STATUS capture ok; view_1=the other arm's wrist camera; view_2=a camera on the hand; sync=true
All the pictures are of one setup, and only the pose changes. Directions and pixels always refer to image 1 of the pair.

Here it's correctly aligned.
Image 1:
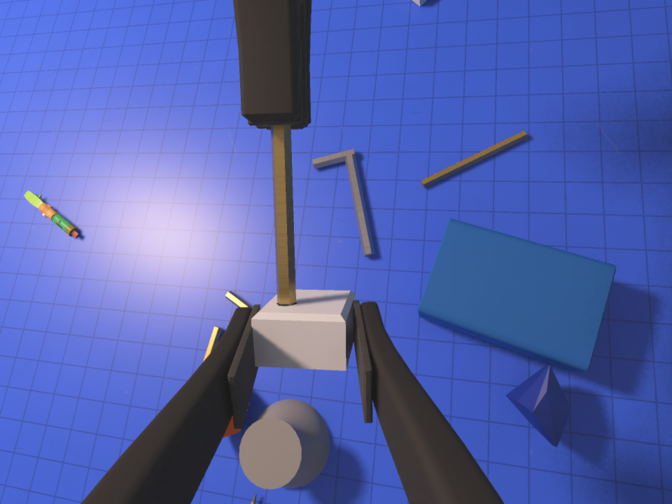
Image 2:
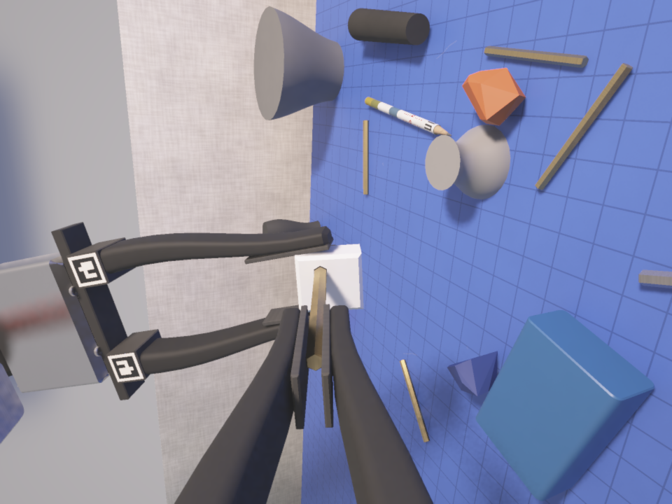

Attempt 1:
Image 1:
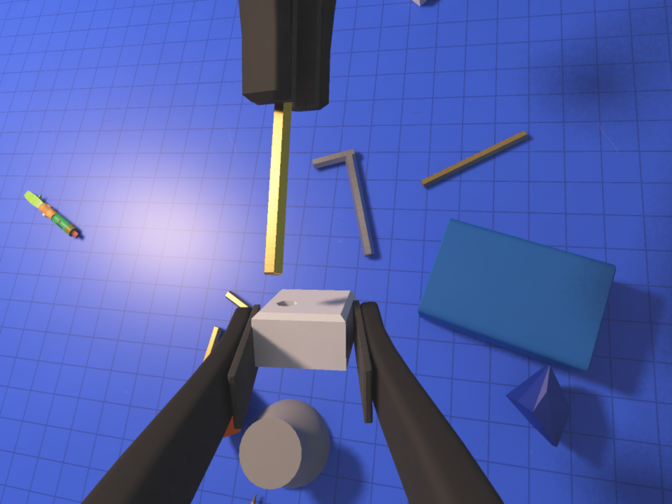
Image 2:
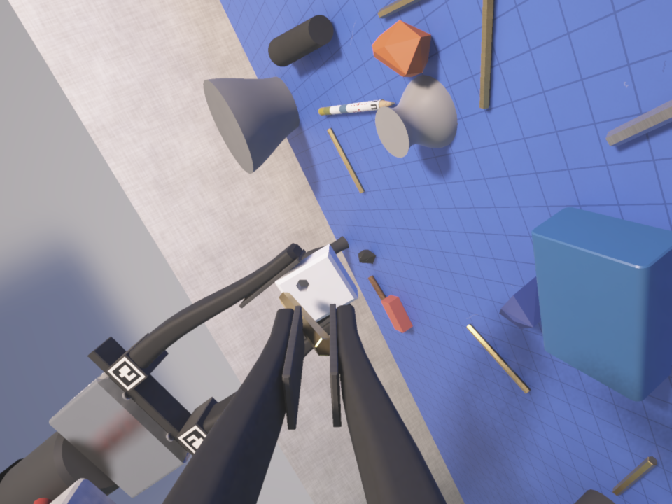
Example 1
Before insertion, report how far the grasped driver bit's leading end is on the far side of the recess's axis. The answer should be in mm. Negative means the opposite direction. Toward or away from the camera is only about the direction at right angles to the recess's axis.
-6.4
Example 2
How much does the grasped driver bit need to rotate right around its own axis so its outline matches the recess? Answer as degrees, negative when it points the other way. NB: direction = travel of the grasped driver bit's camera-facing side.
10
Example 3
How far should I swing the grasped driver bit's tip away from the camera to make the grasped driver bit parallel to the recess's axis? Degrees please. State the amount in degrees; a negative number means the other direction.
18
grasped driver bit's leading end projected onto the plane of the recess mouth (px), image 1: (274, 310)

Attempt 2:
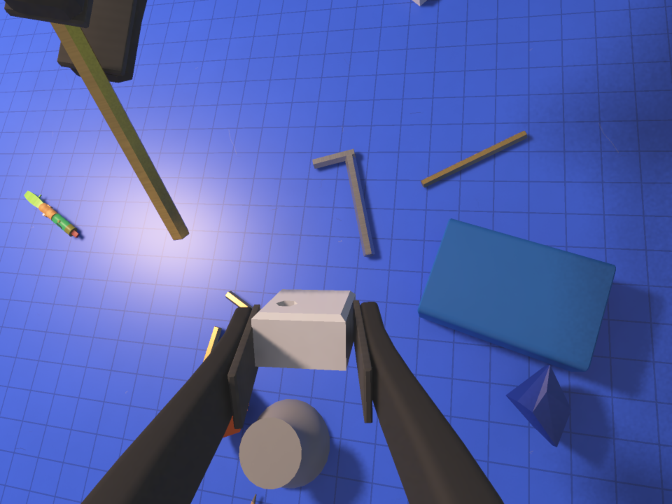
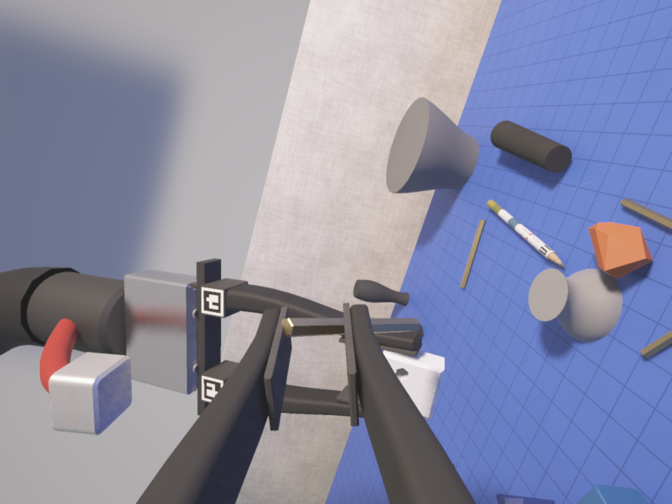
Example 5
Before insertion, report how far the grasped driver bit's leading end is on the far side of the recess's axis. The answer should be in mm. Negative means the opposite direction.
12.4
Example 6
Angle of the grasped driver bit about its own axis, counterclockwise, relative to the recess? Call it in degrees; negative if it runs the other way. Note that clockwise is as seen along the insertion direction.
0
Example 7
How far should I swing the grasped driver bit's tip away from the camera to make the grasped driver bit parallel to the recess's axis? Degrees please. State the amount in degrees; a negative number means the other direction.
-25
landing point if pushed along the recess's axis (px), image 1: (186, 300)

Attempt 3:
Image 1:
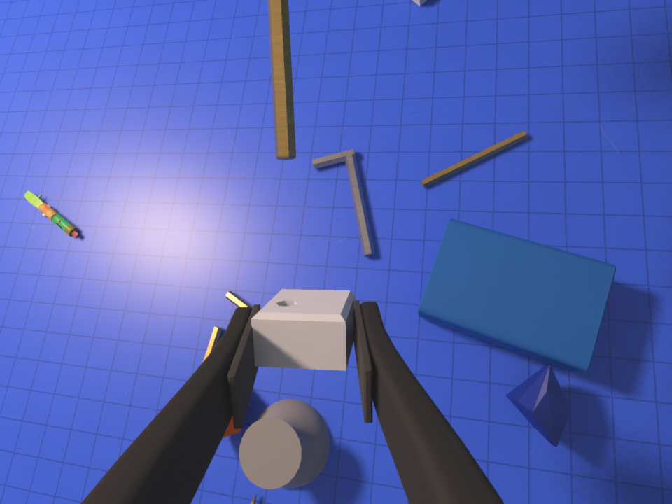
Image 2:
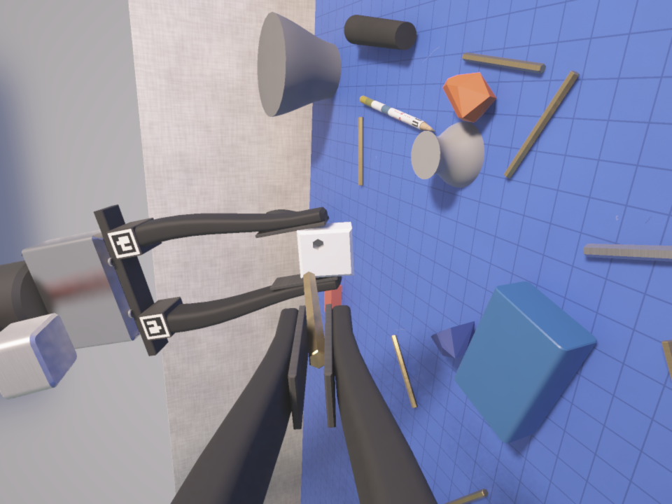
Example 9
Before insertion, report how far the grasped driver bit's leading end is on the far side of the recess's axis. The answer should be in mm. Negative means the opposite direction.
-3.6
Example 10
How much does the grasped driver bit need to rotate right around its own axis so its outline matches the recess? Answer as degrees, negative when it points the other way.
0
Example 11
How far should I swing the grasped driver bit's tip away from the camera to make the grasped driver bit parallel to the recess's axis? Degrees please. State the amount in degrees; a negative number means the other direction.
5
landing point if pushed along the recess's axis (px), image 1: (290, 306)
